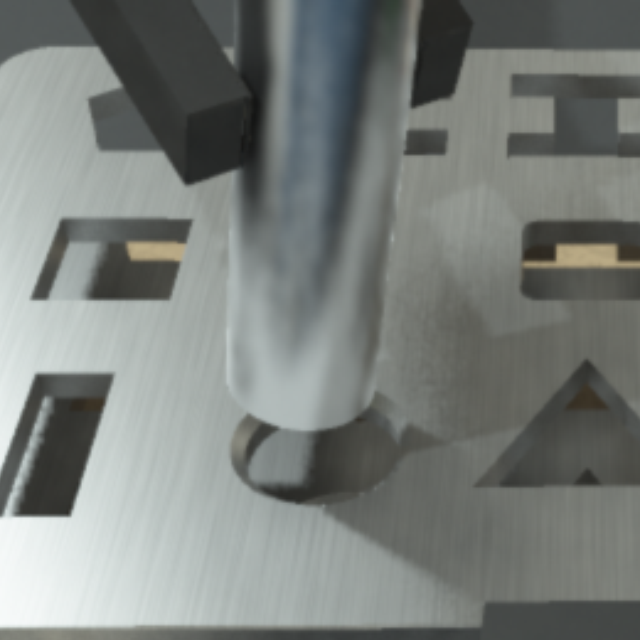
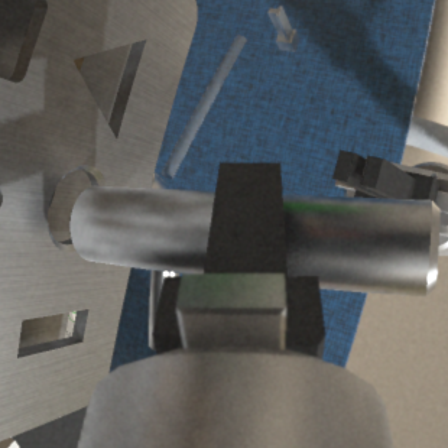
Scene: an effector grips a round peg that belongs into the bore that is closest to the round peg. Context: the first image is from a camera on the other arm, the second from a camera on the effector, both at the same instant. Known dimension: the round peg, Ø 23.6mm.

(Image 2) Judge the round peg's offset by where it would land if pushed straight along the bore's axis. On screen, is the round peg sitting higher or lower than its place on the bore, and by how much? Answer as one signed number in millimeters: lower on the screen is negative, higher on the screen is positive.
-3 mm
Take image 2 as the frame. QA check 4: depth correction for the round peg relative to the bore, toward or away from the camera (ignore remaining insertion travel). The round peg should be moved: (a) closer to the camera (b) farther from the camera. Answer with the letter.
b
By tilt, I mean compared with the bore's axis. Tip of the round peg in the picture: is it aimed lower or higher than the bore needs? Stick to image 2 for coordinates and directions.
lower
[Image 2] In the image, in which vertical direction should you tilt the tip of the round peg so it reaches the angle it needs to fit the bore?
Up
